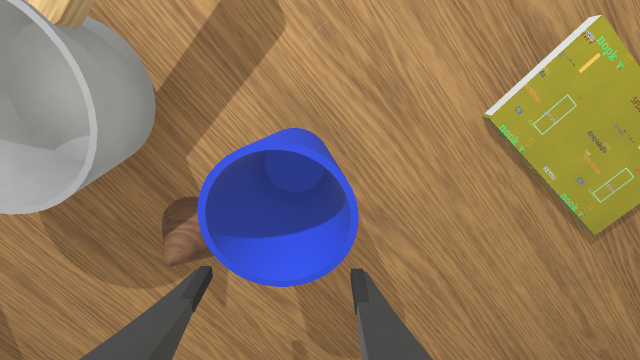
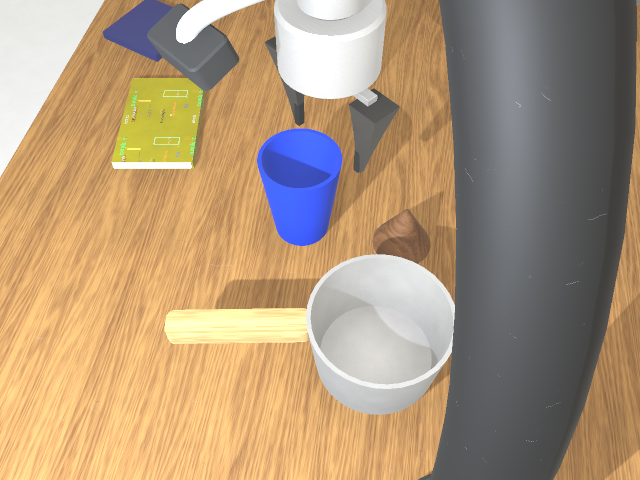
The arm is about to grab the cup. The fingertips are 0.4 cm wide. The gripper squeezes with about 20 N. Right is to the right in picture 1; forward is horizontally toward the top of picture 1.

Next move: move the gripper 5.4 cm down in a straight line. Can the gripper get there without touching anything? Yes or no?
Yes
